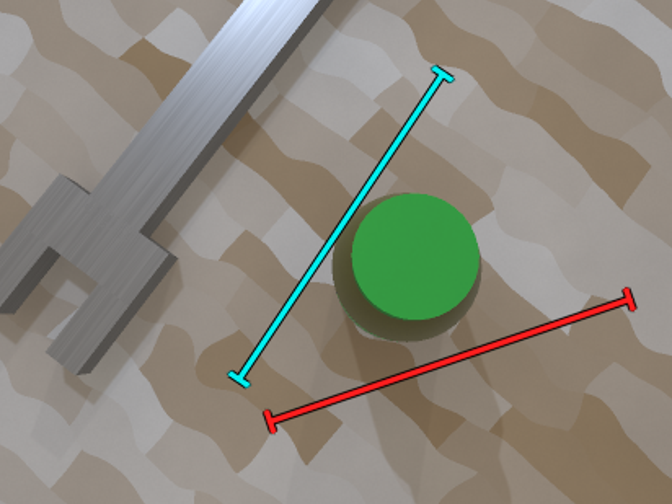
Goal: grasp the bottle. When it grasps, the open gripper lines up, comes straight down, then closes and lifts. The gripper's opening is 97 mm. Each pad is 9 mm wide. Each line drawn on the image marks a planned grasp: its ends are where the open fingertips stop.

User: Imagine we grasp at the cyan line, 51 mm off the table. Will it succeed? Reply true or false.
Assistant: false
